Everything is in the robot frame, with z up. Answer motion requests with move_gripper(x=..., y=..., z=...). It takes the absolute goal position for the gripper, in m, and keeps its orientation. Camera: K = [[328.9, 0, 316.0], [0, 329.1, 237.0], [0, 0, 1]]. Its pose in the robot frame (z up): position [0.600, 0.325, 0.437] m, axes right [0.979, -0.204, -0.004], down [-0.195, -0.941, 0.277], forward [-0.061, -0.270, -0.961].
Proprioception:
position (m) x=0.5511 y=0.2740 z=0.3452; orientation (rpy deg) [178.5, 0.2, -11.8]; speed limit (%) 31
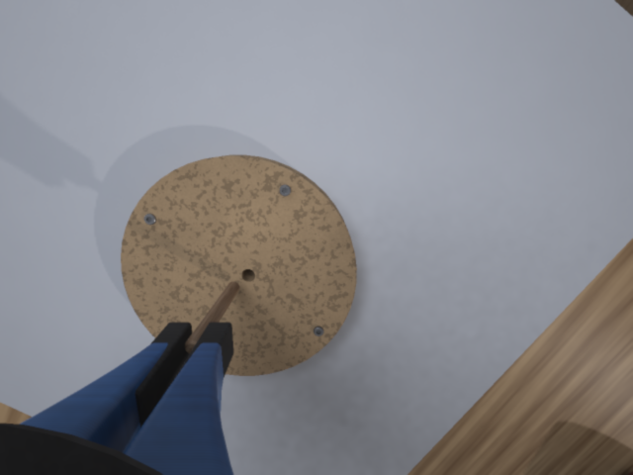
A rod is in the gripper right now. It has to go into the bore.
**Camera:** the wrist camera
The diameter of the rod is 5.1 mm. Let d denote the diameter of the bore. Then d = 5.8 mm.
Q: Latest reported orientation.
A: [178.5, 0.2, -11.8]
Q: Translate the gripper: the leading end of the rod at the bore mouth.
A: move_gripper(x=0.5572, y=0.2765, z=0.3422)
